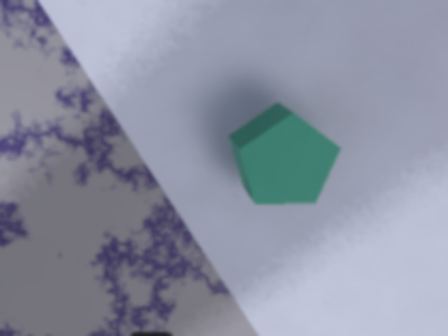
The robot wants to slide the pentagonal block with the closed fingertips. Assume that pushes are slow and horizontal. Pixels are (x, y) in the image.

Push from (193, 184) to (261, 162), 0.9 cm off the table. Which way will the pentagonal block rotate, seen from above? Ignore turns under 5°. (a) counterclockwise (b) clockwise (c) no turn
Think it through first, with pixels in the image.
In the image, it goes mostly right.
The center of mass is at (281, 156).
The push's line passes through the center of mass.
Pushing right, through the center of mass, slides it with almost no turn.
Answer: c
